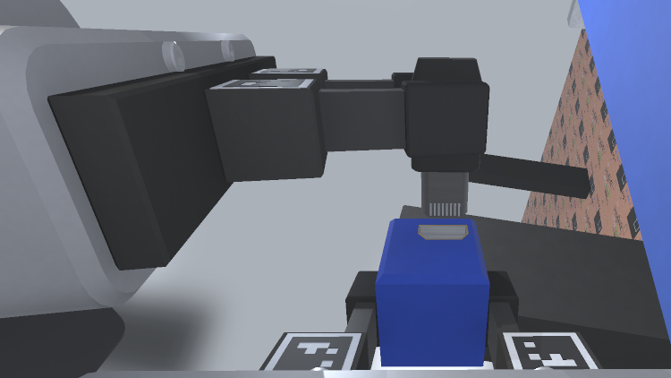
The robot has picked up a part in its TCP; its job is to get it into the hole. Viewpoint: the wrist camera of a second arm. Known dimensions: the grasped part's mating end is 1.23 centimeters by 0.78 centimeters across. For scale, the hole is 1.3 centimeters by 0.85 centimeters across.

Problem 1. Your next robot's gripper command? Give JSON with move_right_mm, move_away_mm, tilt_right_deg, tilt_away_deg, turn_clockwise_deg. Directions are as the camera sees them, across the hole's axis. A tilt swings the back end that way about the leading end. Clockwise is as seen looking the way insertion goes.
{"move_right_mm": -0.2, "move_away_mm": 0.1, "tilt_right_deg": 0, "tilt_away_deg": 0, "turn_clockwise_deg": 0}
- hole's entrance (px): (443, 232)
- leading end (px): (444, 212)
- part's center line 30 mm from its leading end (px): (446, 94)
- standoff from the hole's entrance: 6.1 mm
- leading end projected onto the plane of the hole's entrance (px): (444, 232)
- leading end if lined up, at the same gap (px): (443, 211)
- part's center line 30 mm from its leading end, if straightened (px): (446, 94)
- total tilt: 0°
